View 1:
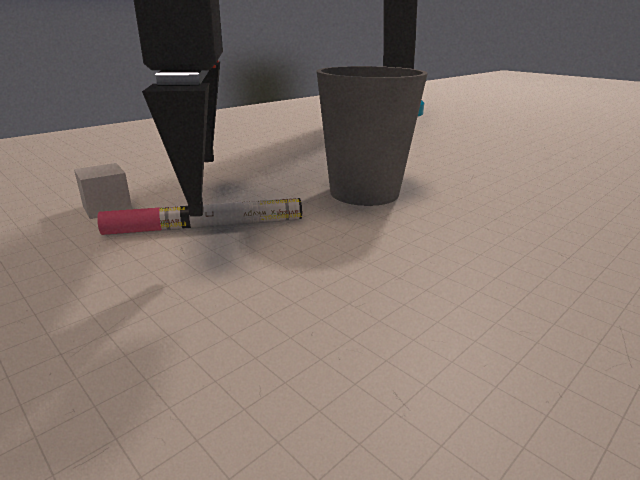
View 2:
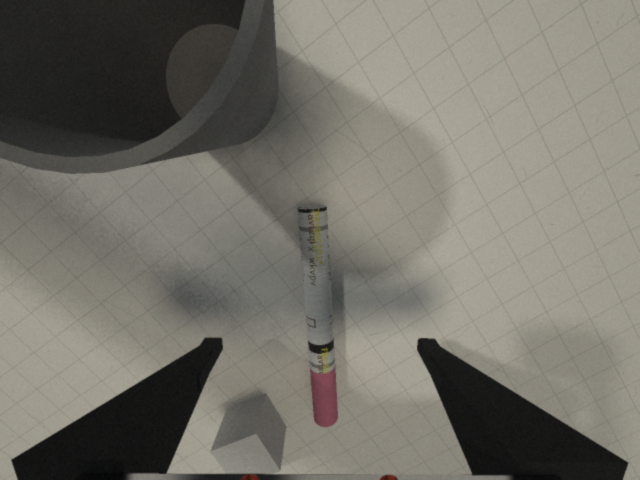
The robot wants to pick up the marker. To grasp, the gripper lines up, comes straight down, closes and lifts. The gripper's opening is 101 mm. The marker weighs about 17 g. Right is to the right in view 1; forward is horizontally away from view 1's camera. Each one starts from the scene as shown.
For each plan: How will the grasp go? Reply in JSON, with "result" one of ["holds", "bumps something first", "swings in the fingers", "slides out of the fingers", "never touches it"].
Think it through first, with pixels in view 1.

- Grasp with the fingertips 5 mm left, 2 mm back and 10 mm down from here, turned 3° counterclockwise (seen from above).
Open fingertips: (200, 175) and (194, 227)
Their height above the table: 23 mm
Way in: clear.
Between the pads: nothing. They close 7 mm short of it.
Answer: {"result": "never touches it"}

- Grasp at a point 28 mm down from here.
Open fingertips: (212, 195) and (202, 252)
Their height above the table: 5 mm
Way in: clear.
The fingers overlap it by 11 mm from their tips.
Width at the pads: 15 mm
Once gripped, the pads press on it head-on.
Weight: about 17 g
Center of mass: (204, 215), 2 mm horizontally from the middle of where it's gripped
The pads can hold that.
Answer: {"result": "holds"}

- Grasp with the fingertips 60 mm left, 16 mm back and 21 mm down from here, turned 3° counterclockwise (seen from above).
Open fingertips: (127, 193) and (96, 252)
Their height above the table: 12 mm
Way in: a finger hits the cube at (120, 168).
Answer: {"result": "bumps something first"}
